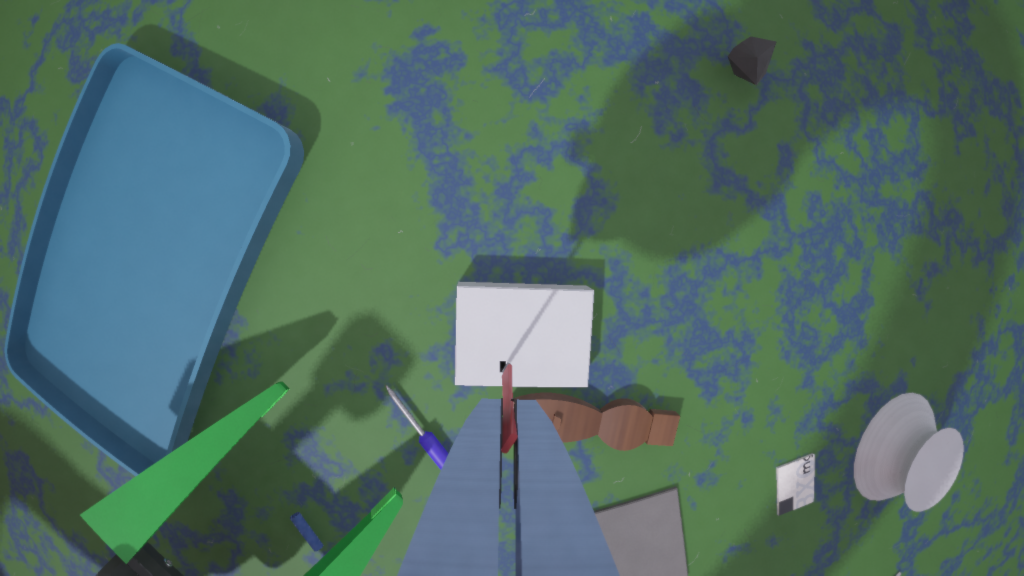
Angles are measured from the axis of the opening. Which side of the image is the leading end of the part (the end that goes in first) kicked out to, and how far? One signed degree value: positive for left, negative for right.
-2°
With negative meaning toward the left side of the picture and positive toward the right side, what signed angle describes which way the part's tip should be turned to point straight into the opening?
-2°
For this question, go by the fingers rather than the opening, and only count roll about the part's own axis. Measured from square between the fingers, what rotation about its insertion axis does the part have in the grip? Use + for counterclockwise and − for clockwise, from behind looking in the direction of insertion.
-28°
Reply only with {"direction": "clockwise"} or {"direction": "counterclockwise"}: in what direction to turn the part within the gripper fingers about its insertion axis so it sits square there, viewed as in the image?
{"direction": "counterclockwise"}
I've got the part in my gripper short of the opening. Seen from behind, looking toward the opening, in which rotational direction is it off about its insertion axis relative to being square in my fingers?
Clockwise
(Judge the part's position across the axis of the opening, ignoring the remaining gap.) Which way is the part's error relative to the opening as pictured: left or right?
Right
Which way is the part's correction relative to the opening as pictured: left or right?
Left
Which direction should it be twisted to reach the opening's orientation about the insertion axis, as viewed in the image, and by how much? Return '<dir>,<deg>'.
counterclockwise,28
